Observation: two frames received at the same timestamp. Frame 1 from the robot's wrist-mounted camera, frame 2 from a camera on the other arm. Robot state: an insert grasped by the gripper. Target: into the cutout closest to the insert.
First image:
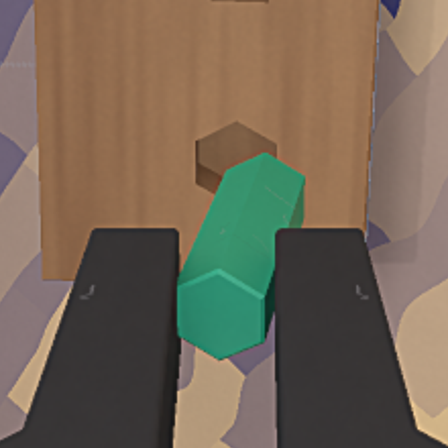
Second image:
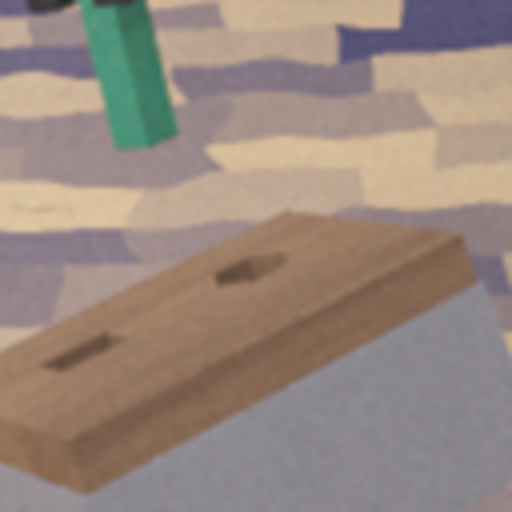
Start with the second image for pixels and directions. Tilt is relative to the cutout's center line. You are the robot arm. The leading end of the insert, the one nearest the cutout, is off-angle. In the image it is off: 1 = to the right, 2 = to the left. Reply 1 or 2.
2
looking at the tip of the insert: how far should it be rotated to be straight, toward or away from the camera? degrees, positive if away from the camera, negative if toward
-7°
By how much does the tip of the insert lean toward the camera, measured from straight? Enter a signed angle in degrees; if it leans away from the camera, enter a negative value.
-7°
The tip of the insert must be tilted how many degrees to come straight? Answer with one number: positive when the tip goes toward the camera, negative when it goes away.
+7°
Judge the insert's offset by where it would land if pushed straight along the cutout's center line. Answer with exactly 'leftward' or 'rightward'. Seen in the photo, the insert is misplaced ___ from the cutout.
leftward
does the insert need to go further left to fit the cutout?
no
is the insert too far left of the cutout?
yes
